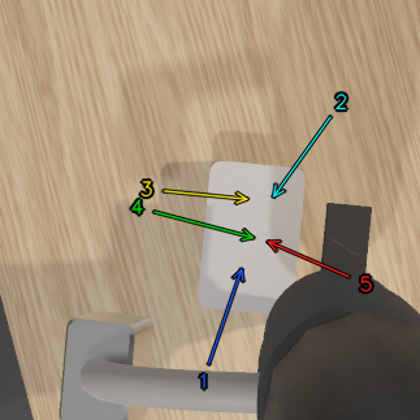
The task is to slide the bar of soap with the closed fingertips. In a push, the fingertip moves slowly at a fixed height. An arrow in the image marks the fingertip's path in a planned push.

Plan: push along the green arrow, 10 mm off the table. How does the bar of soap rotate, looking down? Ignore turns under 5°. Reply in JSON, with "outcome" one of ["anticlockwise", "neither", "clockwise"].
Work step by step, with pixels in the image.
The push goes from [154, 211] to [252, 237].
In the image, it goes mostly right.
The center of mass is at [251, 236].
The push's line passes through the center of mass.
Pushing right, through the center of mass, slides it with almost no turn.
Answer: {"outcome": "neither"}
